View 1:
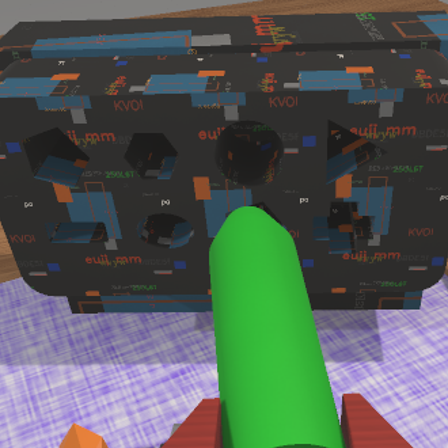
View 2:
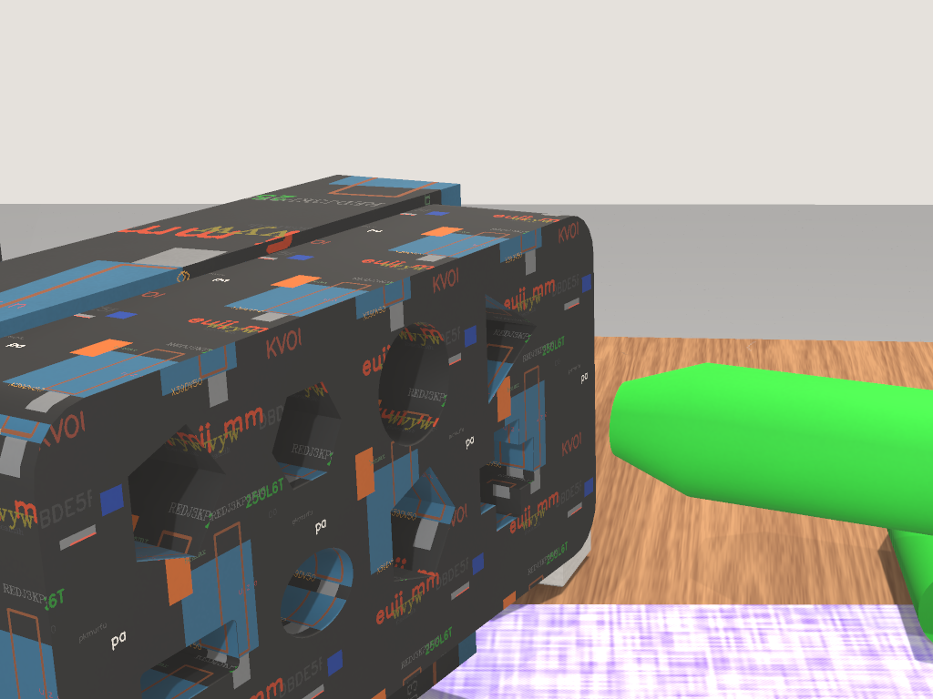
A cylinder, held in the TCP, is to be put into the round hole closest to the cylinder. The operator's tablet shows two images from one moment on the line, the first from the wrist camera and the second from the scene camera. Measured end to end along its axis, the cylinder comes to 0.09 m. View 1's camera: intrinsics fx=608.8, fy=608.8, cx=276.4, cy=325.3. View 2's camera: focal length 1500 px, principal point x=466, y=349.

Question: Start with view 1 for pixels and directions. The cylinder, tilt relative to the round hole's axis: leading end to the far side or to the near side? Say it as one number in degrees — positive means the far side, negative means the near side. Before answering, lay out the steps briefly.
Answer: Leading end at x=247, y=226
50 mm back along its center line: x=266, y=340
If it were straight, that would be at x=237, y=337
The difference has a component of 1.8 px to the far side
At about 2.99 px/mm, that's 1.8 / 2.99 = 0.6 mm
Its rear end leans asin(0.6 / 50) = 1° that way, so its leading end points to the near side
Answer: -1
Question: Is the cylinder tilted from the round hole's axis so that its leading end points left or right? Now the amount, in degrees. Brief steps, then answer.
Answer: Leading end at x=247, y=226
50 mm back along its center line: x=266, y=340
If it were straight, that would be at x=237, y=337
The difference has a component of 29.1 px right
At about 4.09 px/mm, that's 29.1 / 4.09 = 7.1 mm
Its rear end leans asin(7.1 / 50) = 8° that way, so its leading end points left
Answer: 8° left
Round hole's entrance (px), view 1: x=249, y=154
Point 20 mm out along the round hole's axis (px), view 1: x=246, y=182
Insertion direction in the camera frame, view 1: [0.01, -0.66, 0.75]
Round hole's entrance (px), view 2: x=415, y=384
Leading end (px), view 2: x=621, y=418
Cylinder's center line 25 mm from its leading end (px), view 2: x=752, y=437
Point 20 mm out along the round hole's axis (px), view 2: x=499, y=397
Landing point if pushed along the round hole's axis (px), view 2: x=420, y=386
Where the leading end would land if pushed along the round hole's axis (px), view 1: x=254, y=157
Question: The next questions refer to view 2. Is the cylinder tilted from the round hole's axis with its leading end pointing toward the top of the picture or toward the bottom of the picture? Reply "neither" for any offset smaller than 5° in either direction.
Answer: neither
